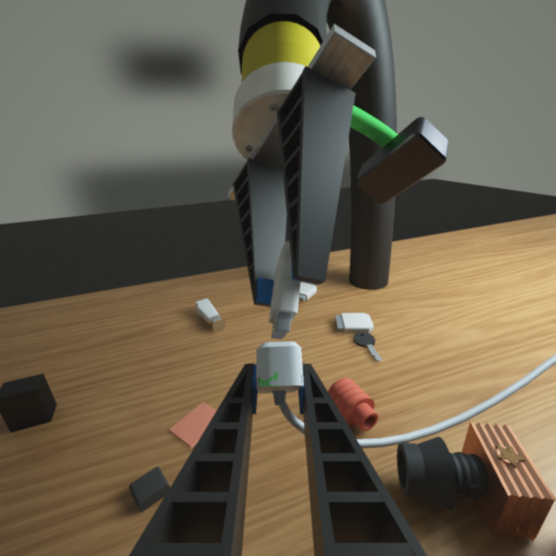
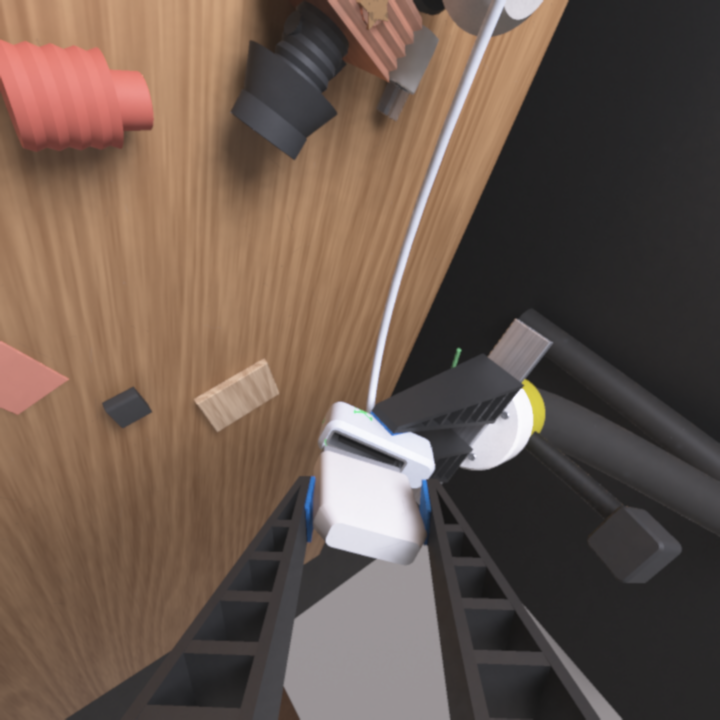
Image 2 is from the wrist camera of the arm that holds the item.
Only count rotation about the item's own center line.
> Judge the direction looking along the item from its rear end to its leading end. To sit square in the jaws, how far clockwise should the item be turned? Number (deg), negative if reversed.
-22

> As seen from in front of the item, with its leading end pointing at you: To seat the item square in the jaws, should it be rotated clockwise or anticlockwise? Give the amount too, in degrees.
Clockwise, 22°
